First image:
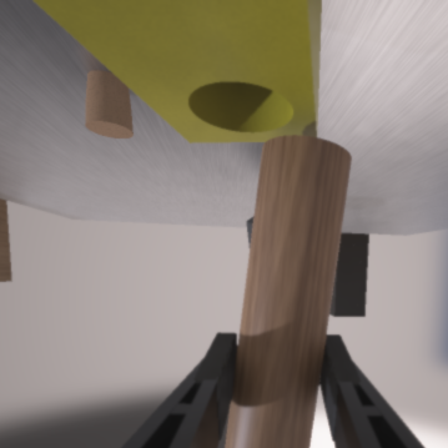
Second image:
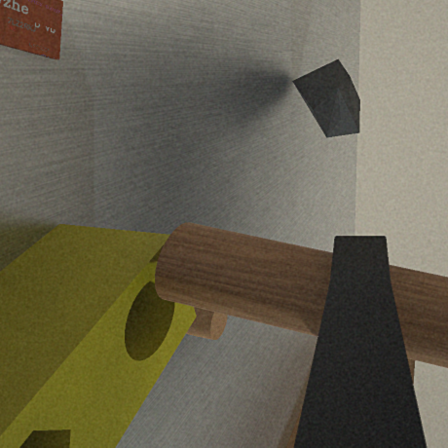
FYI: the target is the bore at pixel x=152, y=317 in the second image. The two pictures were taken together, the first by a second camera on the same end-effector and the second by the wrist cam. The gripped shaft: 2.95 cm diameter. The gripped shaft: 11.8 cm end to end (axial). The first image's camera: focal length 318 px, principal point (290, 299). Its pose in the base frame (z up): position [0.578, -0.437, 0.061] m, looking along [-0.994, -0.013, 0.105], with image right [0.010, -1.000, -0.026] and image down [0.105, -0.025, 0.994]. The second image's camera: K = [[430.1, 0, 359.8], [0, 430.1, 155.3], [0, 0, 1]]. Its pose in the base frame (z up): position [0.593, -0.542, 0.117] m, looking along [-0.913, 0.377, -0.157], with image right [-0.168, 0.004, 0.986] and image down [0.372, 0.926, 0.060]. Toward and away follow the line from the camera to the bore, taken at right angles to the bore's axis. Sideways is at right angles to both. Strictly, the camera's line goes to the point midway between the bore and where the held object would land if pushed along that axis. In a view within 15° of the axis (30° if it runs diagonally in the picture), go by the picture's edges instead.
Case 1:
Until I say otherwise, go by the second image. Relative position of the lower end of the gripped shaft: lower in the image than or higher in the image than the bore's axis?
Higher
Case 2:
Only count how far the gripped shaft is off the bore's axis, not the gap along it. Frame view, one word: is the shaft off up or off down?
up
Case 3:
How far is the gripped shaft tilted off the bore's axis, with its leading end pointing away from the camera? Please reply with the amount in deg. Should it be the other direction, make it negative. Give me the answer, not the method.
-3
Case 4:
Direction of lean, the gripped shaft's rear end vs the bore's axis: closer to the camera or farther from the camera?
Farther
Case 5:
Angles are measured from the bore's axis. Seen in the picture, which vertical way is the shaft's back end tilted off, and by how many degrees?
Down, 6°
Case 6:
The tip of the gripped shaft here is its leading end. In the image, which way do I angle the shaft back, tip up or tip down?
Tip down
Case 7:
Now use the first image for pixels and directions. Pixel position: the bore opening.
(241, 111)
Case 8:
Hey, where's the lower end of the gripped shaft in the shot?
(306, 155)
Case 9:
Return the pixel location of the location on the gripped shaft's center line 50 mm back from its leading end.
(286, 305)
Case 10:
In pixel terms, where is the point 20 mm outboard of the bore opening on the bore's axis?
(241, 181)
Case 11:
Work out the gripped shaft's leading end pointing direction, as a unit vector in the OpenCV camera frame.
[0.13, -0.99, -0.07]
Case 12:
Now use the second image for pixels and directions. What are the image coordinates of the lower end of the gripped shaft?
(179, 260)
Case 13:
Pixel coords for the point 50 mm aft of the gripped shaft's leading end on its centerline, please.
(303, 288)
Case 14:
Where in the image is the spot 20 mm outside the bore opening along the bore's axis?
(200, 324)
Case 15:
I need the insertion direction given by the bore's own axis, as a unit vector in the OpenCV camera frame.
[-0.99, -0.06, 0.16]
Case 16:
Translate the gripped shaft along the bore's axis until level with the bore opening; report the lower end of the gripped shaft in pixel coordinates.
(158, 258)
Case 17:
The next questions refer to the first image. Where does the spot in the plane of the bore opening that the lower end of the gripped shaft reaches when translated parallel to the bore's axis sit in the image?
(307, 128)
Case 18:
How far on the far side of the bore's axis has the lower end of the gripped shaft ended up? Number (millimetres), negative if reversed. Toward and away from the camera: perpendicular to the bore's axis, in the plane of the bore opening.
9.5
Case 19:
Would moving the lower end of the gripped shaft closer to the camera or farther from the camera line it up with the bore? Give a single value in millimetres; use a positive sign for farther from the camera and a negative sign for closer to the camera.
-9.5
